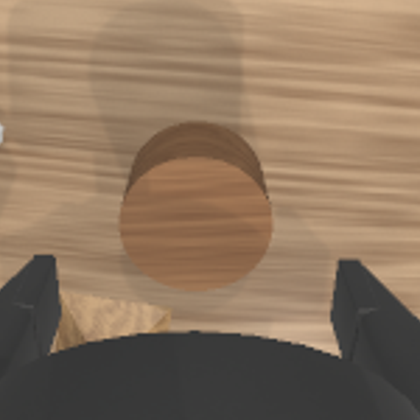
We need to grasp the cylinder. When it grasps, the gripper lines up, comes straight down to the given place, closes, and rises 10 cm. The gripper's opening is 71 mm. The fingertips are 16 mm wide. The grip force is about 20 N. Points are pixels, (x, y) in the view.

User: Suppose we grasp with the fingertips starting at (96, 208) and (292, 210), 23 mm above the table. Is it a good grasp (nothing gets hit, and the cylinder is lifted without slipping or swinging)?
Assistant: Yes.
